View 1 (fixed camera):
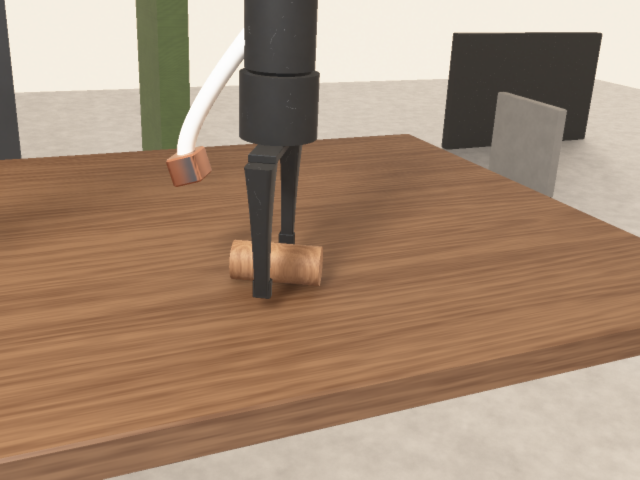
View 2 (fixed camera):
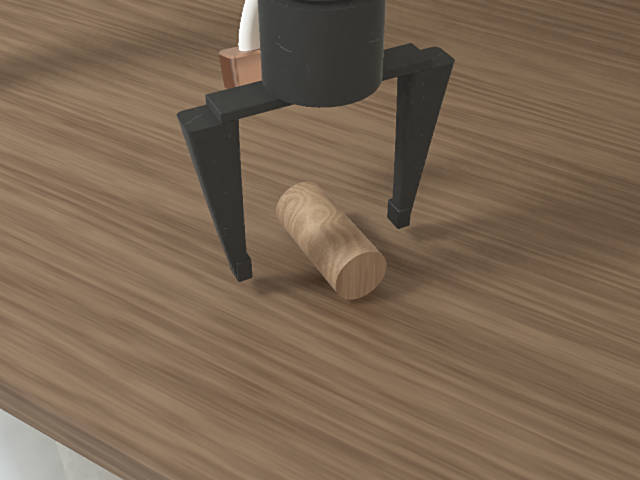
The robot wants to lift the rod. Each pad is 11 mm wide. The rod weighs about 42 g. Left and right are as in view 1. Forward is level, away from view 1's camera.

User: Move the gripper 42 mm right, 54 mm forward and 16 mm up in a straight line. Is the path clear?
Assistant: No.
